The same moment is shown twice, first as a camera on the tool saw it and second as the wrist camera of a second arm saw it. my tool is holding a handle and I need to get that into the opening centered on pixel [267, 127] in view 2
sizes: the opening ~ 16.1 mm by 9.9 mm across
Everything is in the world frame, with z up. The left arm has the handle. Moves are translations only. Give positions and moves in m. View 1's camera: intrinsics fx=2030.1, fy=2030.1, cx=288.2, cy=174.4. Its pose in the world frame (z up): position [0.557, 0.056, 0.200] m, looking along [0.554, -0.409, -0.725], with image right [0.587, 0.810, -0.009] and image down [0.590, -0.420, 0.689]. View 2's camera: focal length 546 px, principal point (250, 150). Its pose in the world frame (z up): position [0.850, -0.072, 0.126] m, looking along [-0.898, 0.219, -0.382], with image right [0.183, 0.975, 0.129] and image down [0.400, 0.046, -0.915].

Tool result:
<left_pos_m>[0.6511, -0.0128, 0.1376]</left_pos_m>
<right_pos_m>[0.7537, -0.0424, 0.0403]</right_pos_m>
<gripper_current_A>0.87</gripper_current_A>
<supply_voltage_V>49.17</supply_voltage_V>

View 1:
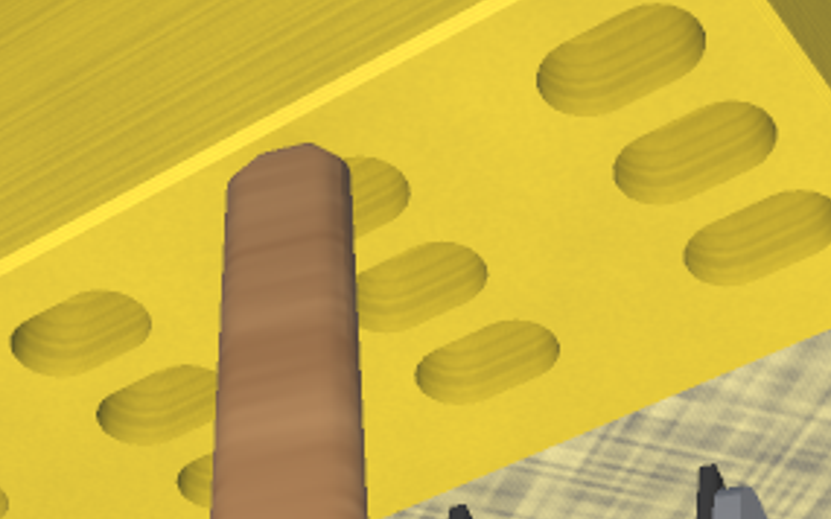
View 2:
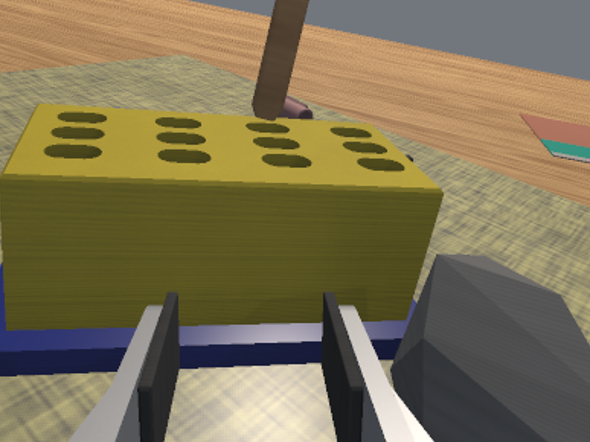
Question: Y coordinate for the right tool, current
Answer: -0.0424 m

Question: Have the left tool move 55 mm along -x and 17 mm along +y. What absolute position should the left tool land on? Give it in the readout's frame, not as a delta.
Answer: [0.5961, 0.0042, 0.1376]

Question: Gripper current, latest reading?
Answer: 0.87 A
